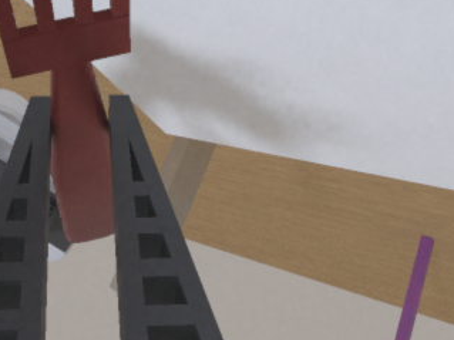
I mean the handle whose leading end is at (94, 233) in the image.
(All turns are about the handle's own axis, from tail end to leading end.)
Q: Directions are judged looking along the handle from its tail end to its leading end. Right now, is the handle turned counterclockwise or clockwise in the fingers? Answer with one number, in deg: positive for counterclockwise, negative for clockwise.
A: 12

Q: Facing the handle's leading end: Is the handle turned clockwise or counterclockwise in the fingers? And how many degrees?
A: clockwise, 12 deg

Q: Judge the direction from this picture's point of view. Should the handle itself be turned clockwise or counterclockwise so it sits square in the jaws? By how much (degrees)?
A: clockwise, 12 deg

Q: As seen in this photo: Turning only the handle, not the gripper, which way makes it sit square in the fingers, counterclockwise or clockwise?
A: clockwise
